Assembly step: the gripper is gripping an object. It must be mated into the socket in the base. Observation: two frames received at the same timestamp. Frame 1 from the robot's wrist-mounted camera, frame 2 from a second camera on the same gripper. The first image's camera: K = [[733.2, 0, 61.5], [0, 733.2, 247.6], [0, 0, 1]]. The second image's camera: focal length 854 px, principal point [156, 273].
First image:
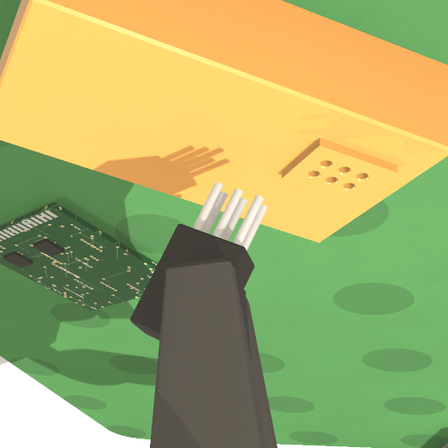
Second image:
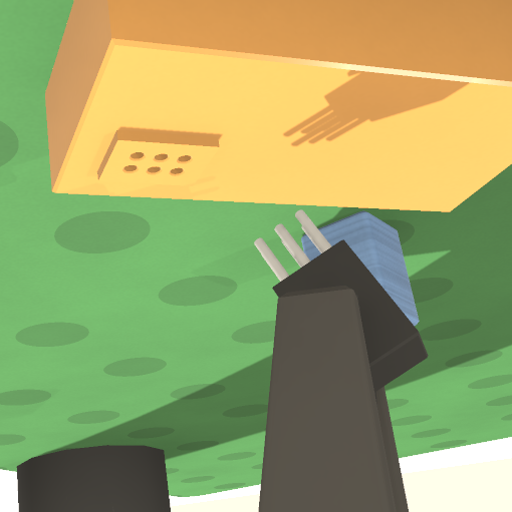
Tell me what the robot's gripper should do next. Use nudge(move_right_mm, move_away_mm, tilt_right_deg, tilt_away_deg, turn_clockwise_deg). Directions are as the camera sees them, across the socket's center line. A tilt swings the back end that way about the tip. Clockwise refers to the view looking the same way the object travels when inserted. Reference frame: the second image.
nudge(-16.1, -7.7, -21, 15, 39)
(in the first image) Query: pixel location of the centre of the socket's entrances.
[337, 175]
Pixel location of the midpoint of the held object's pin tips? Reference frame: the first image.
[241, 195]
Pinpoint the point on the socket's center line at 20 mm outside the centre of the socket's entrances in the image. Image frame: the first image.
[338, 280]
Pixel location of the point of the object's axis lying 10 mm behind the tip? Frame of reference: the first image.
[214, 250]
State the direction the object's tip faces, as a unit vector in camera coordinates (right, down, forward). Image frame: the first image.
[0.46, -0.87, 0.14]
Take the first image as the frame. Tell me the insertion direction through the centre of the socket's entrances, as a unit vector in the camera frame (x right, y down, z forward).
[0.17, -0.87, 0.46]
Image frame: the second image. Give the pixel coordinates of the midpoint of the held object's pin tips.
[282, 233]
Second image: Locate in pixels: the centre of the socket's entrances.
[157, 164]
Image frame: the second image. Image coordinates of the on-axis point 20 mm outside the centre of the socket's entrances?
[174, 294]
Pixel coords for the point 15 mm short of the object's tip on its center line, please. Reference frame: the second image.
[338, 307]
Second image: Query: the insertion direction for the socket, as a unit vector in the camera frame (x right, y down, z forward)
[-0.11, -0.92, 0.38]
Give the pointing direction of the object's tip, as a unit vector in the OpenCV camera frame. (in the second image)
[-0.41, -0.69, 0.59]
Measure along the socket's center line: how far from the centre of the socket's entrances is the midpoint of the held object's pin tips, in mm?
10 mm
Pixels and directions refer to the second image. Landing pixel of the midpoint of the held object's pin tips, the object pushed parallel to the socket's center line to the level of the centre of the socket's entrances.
[270, 171]
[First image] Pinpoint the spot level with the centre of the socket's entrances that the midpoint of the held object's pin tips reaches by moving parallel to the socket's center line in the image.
[244, 143]
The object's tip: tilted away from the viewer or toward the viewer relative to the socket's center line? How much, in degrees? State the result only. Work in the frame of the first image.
12° toward
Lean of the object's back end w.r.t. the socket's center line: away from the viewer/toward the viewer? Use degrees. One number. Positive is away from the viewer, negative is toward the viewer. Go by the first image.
12
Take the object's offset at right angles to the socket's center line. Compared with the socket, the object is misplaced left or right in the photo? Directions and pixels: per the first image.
Left
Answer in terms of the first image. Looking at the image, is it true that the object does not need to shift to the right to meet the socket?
No
